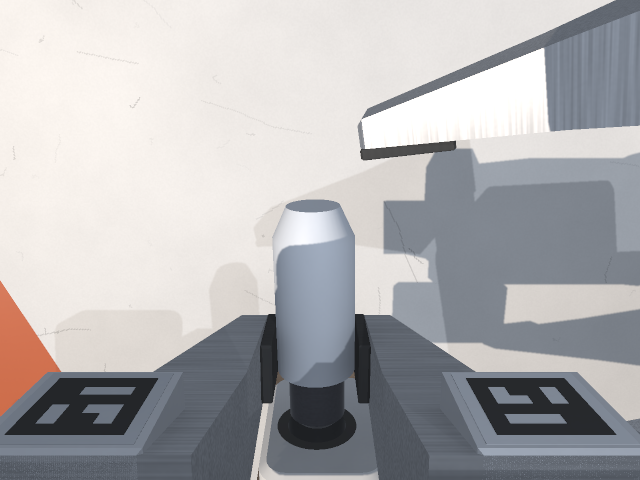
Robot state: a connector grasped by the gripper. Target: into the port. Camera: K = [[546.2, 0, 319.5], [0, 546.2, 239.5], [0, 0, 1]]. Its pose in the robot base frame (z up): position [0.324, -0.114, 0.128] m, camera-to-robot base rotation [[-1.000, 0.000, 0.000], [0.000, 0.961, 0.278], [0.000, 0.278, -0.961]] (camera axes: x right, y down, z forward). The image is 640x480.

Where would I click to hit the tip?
(317, 416)
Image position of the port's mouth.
(316, 424)
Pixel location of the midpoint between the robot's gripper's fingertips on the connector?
(316, 338)
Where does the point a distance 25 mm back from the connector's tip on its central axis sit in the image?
(315, 324)
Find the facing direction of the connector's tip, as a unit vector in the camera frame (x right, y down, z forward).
[0.02, 0.95, 0.30]
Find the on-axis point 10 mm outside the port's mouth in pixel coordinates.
(316, 387)
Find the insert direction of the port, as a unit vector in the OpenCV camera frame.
[0.00, 0.96, 0.28]
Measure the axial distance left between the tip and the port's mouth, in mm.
0.3
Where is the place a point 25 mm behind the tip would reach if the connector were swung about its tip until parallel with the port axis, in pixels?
(317, 323)
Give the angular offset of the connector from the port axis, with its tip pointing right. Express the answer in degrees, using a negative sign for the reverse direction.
1
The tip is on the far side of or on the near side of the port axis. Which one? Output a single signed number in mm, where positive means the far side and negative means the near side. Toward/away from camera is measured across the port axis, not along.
2.7
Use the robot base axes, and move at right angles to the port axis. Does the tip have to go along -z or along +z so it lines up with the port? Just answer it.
+z
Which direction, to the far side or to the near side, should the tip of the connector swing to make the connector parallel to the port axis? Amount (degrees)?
1° to the near side
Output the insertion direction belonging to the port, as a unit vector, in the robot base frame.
[0.00, 1.00, 0.00]
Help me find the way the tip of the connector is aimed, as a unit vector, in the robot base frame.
[-0.02, 1.00, -0.02]
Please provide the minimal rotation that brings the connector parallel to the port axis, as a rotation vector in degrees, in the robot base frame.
[1, 0, -1]
